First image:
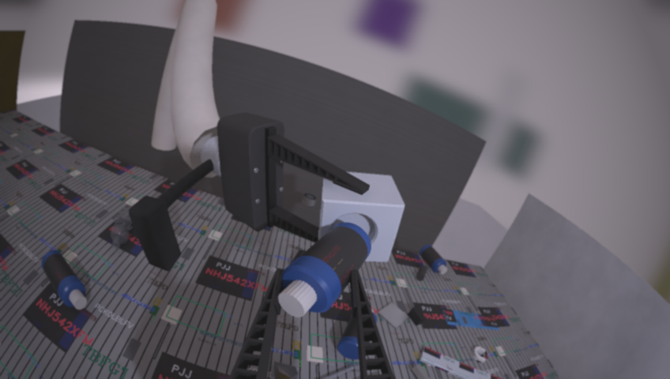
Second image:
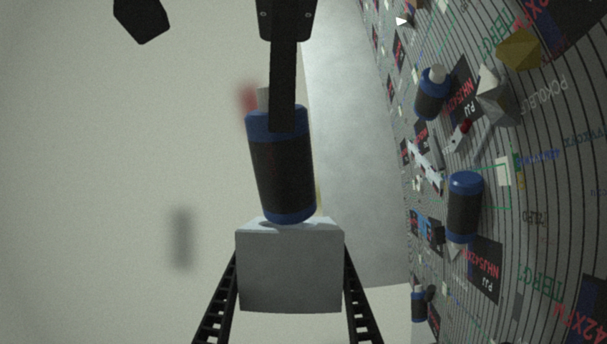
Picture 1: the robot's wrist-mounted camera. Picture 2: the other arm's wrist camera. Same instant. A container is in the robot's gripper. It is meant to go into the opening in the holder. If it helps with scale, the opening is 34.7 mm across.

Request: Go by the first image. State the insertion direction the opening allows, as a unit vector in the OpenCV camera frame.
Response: [-0.01, -0.45, 0.89]
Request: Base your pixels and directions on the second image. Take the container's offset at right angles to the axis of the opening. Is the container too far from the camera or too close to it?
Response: Too close to the camera, by 2 mm.
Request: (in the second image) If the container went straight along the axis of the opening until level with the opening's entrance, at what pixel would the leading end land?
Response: (290, 223)
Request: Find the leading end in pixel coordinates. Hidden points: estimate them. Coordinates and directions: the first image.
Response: (350, 241)
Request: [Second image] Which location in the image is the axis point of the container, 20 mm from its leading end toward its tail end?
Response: (285, 181)
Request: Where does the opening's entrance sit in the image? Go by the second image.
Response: (288, 223)
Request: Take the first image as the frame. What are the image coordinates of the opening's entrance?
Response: (352, 233)
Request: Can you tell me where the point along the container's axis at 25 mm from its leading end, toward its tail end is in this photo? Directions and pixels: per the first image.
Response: (335, 259)
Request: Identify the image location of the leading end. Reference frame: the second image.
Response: (290, 210)
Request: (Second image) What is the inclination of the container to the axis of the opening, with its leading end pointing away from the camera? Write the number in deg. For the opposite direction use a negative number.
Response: 29
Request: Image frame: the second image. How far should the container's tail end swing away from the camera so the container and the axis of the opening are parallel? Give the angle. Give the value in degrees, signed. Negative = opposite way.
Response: 29
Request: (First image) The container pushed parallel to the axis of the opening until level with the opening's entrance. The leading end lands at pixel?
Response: (350, 234)
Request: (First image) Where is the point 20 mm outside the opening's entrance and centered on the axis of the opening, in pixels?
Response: (354, 251)
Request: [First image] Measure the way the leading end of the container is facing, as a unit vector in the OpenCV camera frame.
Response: [0.46, -0.26, 0.85]
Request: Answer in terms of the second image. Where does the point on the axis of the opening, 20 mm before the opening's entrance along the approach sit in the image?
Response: (288, 191)
